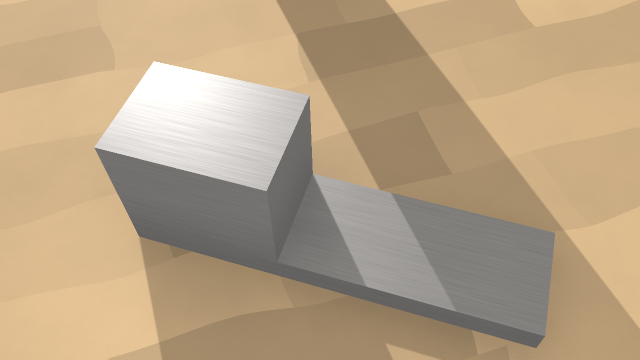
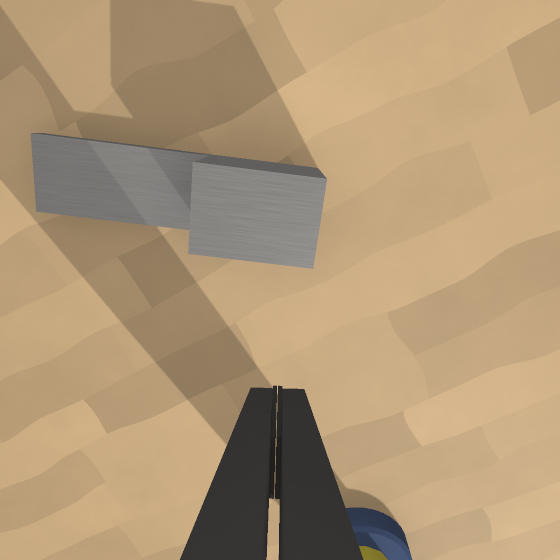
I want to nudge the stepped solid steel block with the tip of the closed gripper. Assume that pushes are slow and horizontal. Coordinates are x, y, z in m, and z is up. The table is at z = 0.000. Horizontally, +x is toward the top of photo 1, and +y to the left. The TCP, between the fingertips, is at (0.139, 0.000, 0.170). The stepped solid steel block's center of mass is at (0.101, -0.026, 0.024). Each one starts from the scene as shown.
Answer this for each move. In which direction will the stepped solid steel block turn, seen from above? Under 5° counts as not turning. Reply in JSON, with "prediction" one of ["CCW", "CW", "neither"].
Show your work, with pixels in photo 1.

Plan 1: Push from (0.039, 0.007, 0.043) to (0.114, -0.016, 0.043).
Center of mass: (266, 191)
Path: (144, 318) to (238, 136)
Looking along the push, its line passes 0.013 m left of the center of mass.
Pushing on the left turns it clockwise.
Answer: {"prediction": "CW"}

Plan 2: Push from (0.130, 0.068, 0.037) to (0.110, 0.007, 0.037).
Center of mass: (266, 191)
Path: (39, 117) to (181, 153)
Looking along the push, its line passes 0.001 m right of the center of mass.
That leaves almost no lever to turn it.
Answer: {"prediction": "neither"}

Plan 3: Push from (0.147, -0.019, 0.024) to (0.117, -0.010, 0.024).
Center of mass: (266, 191)
Path: (257, 106) to (230, 159)
Looking along the push, its line passes 0.020 m right of the center of mass.
Pushing on the right turns it counterclockwise.
Answer: {"prediction": "CCW"}

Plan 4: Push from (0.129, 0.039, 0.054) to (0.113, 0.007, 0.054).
Center of mass: (266, 191)
Path: (95, 87) to (173, 117)
Looking along the push, its line passes 0.003 m right of the center of mass.
That leaves almost no lever to turn it.
Answer: {"prediction": "neither"}
